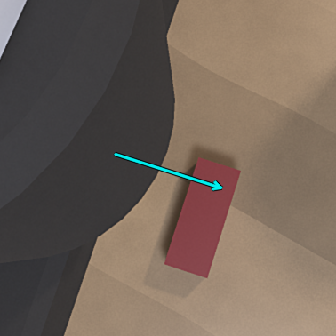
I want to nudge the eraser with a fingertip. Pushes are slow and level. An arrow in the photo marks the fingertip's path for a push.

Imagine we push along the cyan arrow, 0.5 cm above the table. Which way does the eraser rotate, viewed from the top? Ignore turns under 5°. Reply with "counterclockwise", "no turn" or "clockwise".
clockwise
